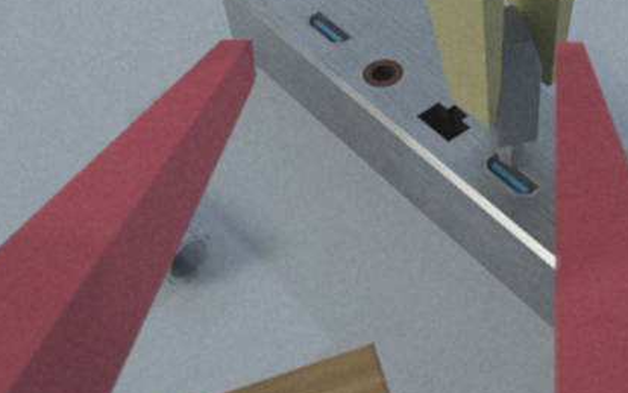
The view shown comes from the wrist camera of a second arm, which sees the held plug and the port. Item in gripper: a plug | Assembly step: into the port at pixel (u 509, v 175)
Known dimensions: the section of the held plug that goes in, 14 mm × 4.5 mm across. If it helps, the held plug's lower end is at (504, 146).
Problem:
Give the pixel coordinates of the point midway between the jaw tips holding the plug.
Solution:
(505, 92)
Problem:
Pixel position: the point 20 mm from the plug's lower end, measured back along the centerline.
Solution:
(506, 80)
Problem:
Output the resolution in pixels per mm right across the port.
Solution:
4.4
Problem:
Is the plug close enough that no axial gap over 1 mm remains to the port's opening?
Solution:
yes
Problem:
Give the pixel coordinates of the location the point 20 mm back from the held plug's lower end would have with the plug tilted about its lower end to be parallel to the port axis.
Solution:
(501, 84)
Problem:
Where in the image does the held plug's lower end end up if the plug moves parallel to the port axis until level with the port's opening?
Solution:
(504, 148)
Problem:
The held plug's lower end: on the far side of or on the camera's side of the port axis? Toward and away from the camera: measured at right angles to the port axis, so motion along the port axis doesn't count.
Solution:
far side
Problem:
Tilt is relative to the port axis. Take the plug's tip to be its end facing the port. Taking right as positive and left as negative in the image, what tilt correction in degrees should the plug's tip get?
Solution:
3°
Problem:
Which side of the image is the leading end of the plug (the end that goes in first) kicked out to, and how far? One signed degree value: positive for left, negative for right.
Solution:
3°
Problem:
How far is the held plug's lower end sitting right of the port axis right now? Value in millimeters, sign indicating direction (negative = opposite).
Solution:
-1.1
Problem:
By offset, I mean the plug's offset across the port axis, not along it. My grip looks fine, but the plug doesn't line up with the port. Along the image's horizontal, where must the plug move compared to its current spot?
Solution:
To the right of it.
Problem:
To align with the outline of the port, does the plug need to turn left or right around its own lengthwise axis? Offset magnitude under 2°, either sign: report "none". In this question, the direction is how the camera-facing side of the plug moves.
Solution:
right
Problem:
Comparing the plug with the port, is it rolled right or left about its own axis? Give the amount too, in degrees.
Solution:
26° left
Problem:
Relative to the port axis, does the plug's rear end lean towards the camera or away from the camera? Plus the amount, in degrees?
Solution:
4° away
